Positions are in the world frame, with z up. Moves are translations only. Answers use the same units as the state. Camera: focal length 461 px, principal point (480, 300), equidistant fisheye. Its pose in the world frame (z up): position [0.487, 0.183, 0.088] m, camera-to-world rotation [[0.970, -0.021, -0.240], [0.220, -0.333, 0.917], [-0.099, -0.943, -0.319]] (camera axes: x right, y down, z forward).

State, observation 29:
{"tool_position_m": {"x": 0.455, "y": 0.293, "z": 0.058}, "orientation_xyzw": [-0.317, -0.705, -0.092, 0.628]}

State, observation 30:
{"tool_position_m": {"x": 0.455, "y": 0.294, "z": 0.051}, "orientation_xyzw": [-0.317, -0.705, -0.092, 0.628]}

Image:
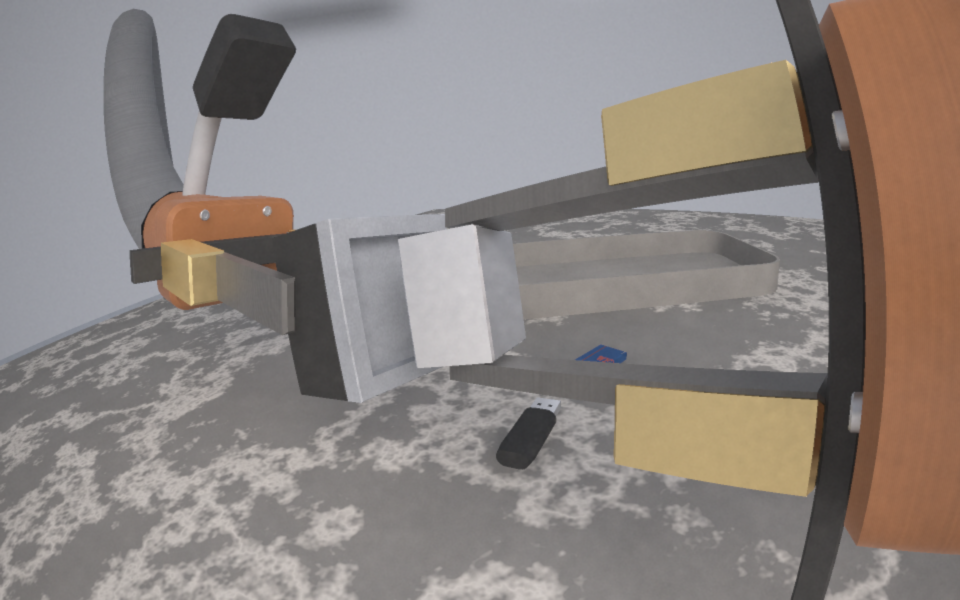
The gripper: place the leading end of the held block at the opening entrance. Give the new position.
{"x": 0.443, "y": 0.303, "z": 0.049}
